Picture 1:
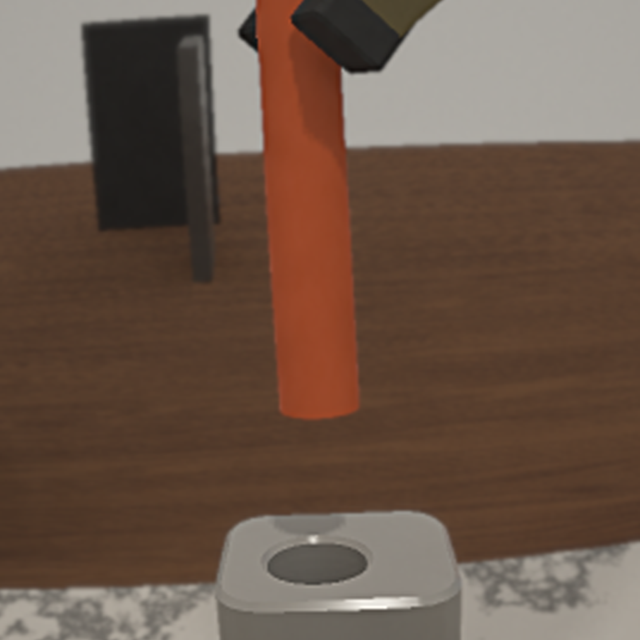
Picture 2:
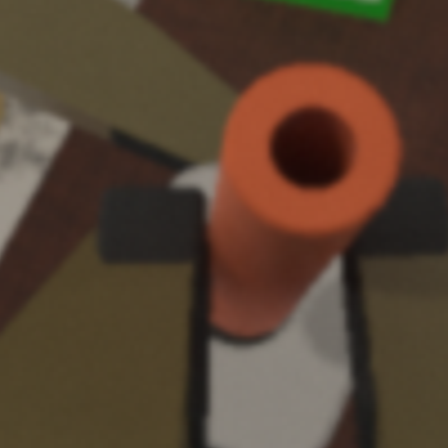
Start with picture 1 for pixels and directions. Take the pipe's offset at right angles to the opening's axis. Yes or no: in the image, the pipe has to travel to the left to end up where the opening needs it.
Yes
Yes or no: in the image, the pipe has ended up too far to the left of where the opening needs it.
No
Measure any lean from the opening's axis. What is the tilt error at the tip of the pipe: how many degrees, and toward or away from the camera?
1.8° toward the camera
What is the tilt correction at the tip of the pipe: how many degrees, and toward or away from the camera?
1.8° away from the camera
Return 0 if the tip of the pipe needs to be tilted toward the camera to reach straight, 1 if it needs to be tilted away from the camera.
1
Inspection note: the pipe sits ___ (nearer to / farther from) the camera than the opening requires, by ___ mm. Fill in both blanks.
Farther from, 1 mm
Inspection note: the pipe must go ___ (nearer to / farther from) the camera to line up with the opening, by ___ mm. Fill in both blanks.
Nearer to, 1 mm
